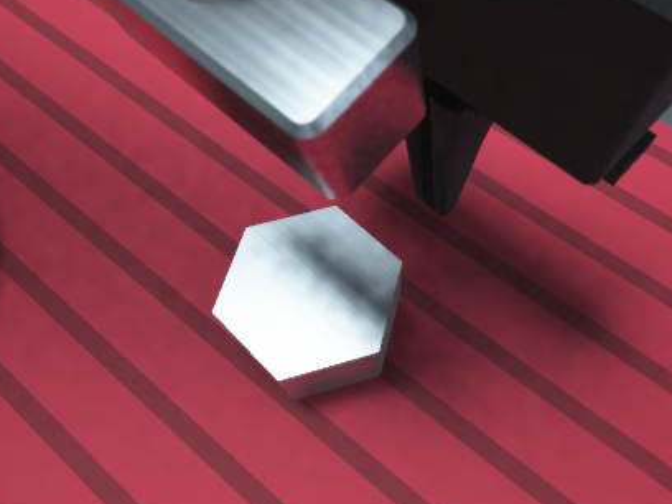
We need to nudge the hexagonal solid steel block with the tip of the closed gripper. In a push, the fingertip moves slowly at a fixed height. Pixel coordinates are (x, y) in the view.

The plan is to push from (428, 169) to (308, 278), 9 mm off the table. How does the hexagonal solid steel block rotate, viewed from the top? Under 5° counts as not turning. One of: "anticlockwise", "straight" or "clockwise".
anticlockwise
